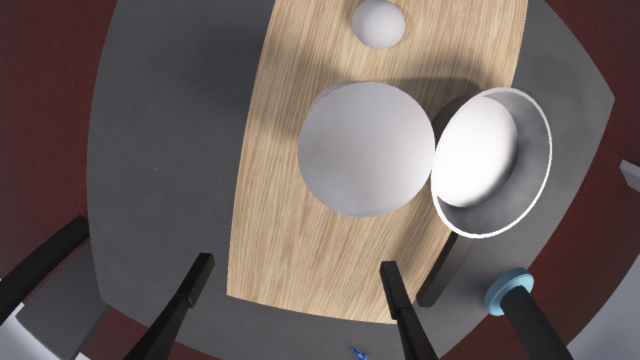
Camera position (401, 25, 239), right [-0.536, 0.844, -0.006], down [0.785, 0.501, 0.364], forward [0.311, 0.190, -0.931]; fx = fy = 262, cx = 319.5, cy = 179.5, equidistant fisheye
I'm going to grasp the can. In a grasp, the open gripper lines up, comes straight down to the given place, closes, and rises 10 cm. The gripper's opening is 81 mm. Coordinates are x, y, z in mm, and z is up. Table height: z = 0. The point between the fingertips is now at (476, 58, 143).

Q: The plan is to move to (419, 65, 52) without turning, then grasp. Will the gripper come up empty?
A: No

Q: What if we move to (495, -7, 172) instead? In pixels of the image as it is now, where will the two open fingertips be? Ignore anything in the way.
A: (76, 247) and (217, 277)

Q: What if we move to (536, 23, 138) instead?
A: (145, 282) and (262, 301)
